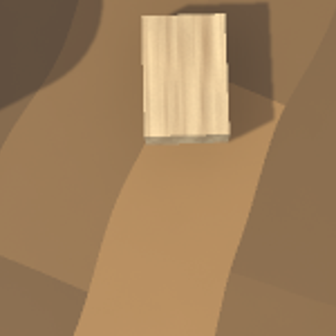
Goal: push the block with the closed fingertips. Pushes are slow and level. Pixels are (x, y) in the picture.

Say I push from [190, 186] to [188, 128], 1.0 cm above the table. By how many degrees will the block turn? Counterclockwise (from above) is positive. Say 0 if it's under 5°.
0
